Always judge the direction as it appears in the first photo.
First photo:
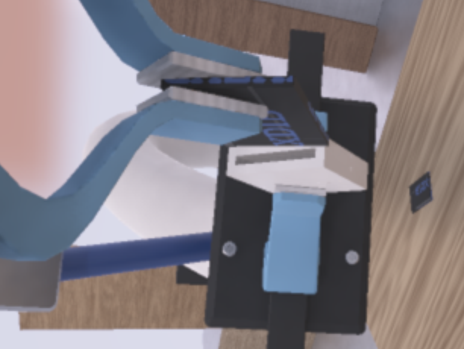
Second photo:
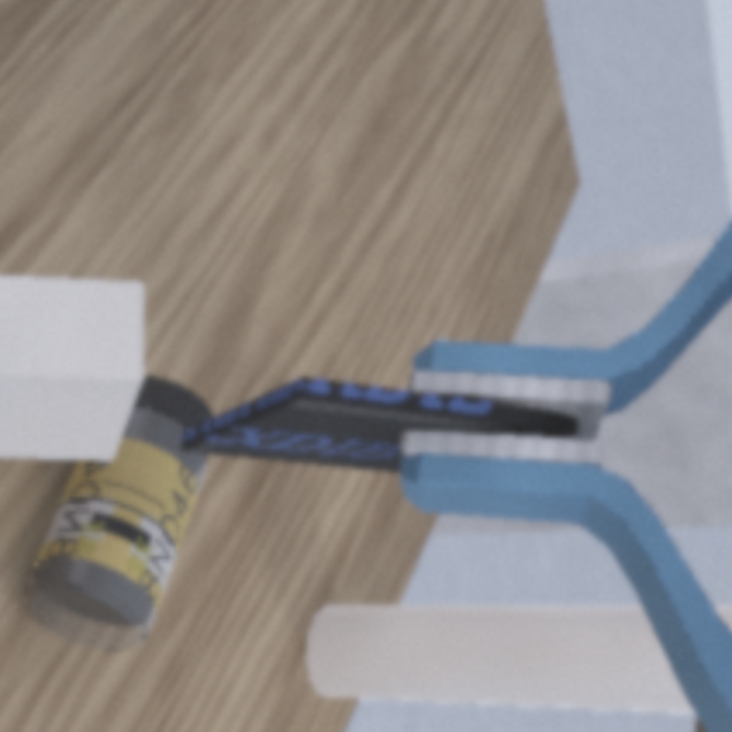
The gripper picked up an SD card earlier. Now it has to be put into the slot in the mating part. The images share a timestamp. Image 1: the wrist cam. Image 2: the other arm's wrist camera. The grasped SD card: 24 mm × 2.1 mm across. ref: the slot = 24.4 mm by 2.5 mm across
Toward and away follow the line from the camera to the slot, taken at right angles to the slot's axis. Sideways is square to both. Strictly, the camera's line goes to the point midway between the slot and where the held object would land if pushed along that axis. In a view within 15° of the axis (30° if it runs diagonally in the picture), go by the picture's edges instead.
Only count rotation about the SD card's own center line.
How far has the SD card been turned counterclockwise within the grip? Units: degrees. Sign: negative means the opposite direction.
-2.3
